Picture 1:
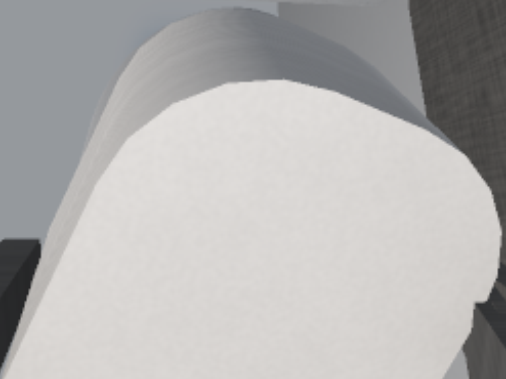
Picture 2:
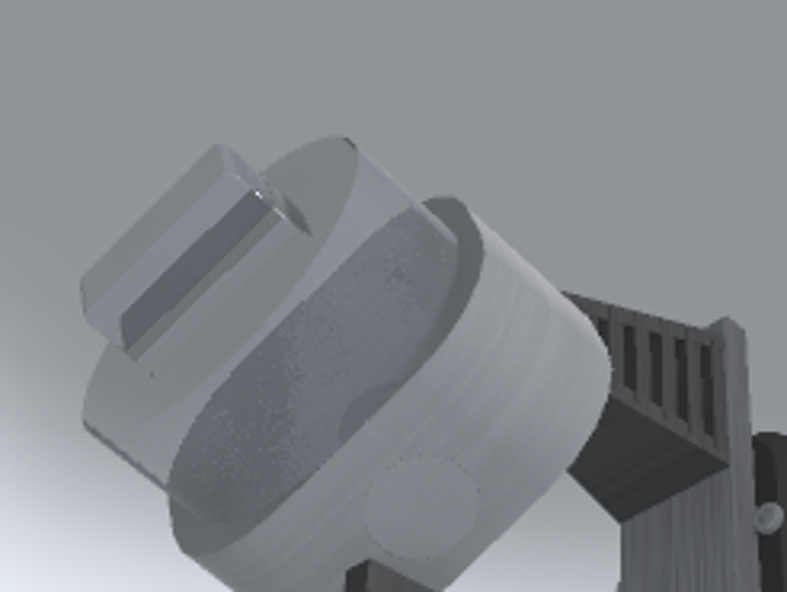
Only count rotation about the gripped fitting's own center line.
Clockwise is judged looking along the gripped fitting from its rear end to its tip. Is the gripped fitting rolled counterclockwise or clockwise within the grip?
clockwise
